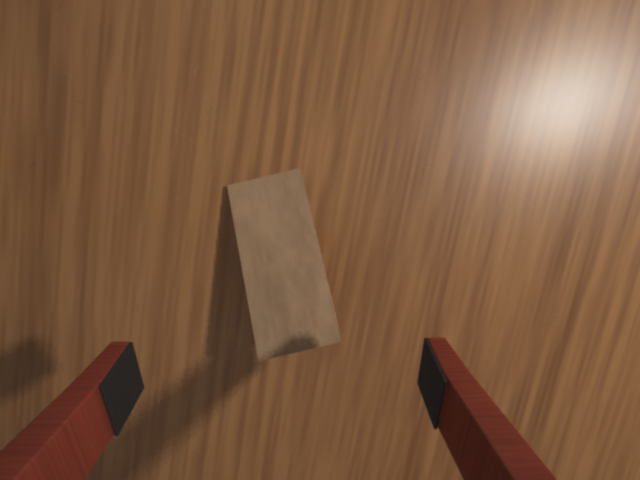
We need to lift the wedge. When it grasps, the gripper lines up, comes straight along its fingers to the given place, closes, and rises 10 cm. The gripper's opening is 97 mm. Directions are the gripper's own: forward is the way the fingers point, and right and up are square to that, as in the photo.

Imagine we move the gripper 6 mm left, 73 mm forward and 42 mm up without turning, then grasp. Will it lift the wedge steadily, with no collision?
No

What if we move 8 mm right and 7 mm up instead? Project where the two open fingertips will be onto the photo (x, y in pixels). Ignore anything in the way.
(159, 349) and (446, 345)

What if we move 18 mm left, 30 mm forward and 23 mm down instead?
(139, 356) and (356, 353)

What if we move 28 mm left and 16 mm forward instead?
(83, 336) and (338, 332)

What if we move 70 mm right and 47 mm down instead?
(339, 452) and (575, 447)

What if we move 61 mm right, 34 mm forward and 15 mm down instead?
(315, 333) and (526, 330)
